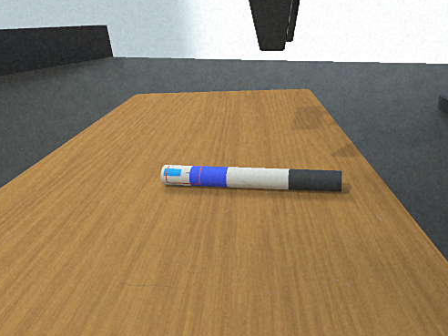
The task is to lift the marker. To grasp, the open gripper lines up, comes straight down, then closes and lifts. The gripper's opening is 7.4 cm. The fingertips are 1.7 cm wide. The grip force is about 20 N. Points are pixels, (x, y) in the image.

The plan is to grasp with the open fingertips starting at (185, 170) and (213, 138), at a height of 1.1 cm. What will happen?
A finger hits the marker on the way in.
